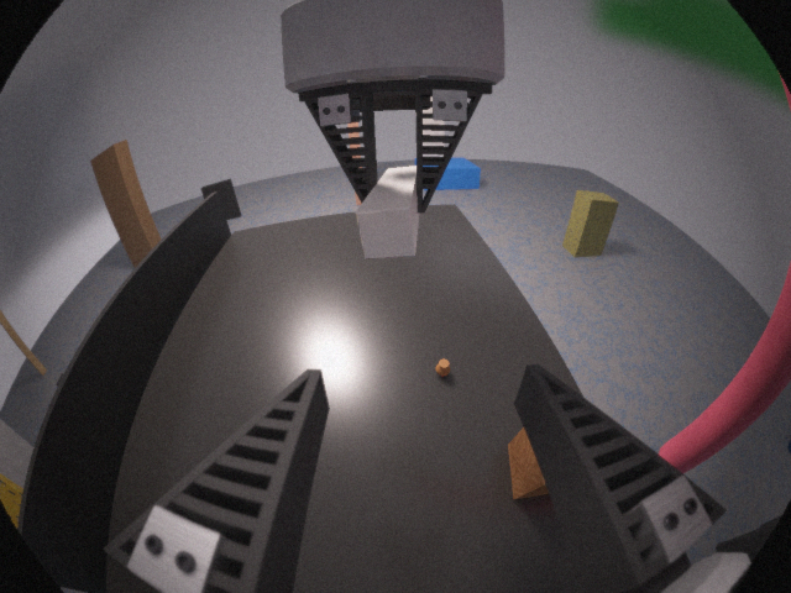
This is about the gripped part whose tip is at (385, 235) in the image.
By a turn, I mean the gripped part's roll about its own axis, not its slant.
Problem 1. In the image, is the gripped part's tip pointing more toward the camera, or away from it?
Toward
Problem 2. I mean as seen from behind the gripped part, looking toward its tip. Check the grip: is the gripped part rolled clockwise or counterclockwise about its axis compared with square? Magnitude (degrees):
Clockwise, 6 deg
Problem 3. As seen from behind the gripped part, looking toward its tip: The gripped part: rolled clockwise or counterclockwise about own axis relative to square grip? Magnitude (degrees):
Clockwise, 6 deg
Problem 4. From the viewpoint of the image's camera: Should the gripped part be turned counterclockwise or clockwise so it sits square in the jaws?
Clockwise
